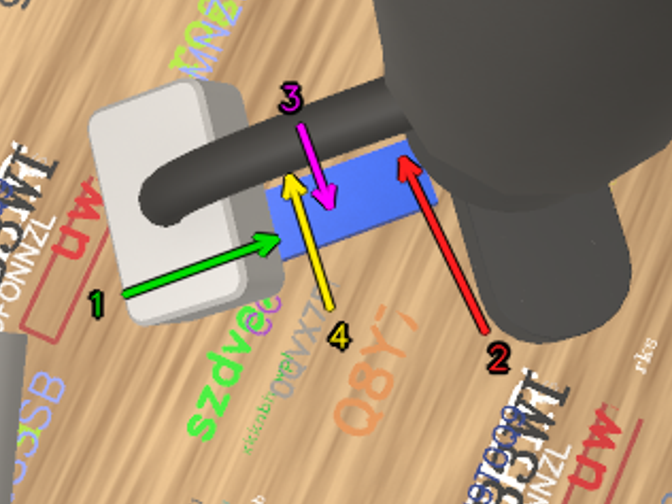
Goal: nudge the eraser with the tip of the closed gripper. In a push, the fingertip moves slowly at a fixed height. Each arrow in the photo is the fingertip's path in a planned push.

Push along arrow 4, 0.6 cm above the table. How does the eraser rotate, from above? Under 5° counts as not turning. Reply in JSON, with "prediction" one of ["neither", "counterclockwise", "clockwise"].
{"prediction": "clockwise"}
